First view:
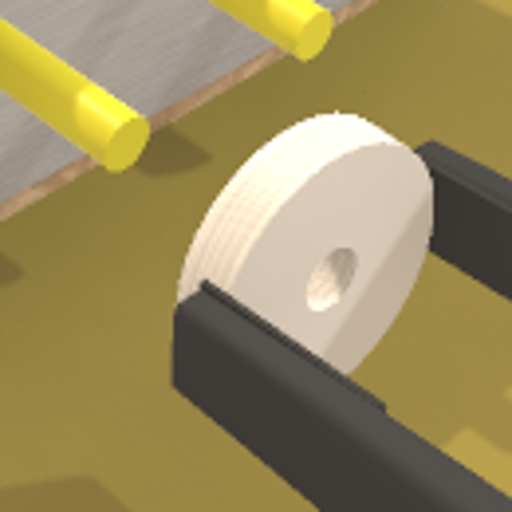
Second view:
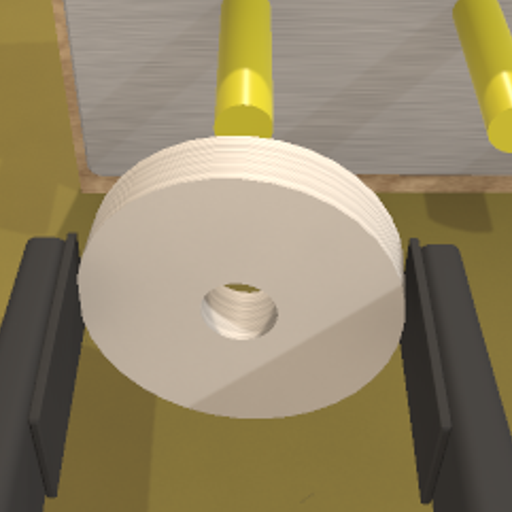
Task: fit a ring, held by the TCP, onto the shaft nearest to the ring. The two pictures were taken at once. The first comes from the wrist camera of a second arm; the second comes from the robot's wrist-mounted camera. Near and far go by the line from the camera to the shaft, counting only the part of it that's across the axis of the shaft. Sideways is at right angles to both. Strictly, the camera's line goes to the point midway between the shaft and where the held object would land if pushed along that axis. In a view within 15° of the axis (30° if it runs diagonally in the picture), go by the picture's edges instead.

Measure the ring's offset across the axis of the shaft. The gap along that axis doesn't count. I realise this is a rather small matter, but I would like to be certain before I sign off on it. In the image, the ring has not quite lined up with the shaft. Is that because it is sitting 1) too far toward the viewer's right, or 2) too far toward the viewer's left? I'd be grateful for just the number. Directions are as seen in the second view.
1

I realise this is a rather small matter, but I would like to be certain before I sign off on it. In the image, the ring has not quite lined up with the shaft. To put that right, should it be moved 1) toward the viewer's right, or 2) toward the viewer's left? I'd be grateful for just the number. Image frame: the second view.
2

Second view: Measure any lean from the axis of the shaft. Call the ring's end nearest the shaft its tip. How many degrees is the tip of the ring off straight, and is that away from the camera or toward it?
4°, away from the camera

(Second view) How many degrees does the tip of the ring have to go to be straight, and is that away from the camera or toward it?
4°, toward the camera

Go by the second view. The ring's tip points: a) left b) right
b

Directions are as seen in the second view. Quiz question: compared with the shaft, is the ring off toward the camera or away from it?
Toward it
